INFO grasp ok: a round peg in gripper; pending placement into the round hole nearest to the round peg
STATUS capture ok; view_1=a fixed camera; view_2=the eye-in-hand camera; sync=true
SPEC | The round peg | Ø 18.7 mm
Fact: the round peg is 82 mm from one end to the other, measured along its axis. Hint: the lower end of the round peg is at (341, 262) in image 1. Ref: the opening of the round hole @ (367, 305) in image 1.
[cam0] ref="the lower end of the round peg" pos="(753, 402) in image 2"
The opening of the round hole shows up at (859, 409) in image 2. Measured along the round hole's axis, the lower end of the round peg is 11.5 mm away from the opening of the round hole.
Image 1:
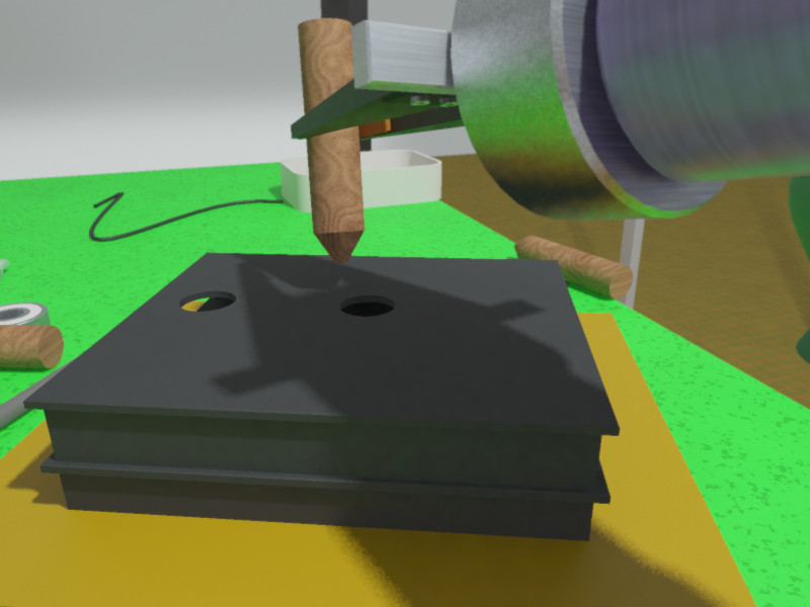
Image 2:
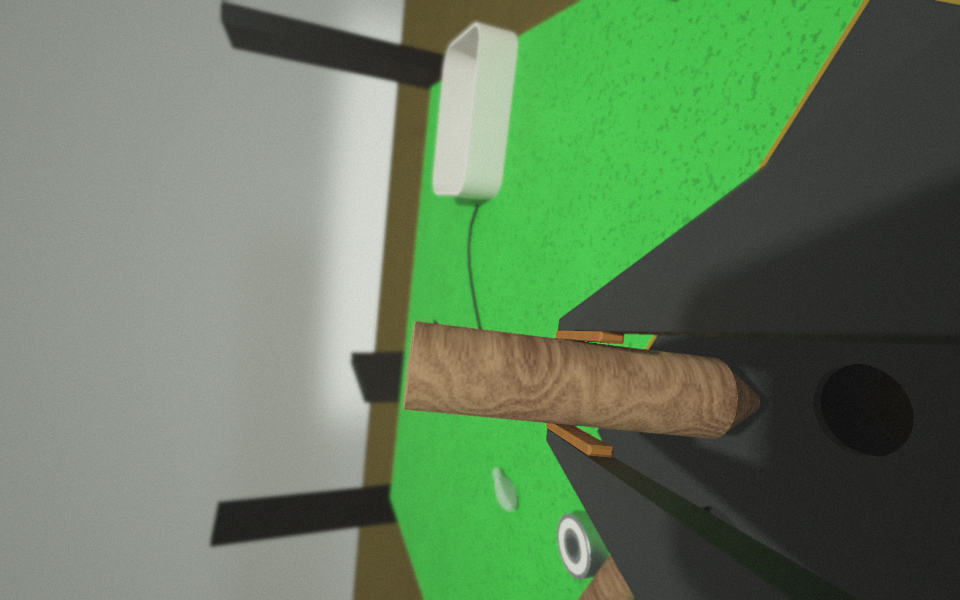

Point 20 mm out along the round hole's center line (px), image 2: (796, 413)
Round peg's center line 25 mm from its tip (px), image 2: (656, 391)

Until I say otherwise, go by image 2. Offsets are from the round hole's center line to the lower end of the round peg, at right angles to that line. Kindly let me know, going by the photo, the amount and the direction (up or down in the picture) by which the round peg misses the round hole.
Up, 3.0 mm

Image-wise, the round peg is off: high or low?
High
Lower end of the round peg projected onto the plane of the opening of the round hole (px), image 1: (342, 292)
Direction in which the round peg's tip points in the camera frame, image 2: [0.98, 0.13, 0.16]

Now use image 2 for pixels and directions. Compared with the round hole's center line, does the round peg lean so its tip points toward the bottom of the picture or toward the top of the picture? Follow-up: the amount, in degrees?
8.2° down

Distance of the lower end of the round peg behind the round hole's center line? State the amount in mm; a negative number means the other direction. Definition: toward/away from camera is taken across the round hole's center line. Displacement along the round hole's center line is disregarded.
16.2
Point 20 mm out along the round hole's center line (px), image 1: (365, 250)
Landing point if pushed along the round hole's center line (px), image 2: (786, 400)

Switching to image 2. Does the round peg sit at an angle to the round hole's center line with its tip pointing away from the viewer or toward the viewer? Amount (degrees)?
11.3° toward
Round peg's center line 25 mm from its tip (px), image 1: (336, 192)
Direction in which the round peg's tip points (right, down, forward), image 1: [0.05, 0.99, 0.15]
